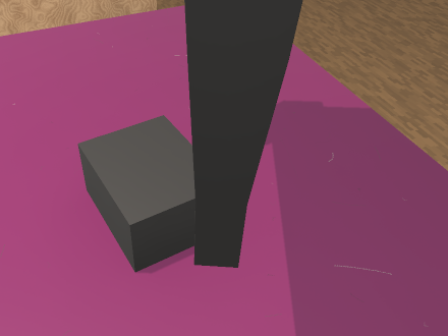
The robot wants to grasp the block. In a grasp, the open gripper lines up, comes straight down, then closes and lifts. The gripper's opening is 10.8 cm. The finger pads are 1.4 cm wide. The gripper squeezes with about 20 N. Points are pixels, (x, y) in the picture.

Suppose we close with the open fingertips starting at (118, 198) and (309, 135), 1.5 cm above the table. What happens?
A finger hits the block on the way in.
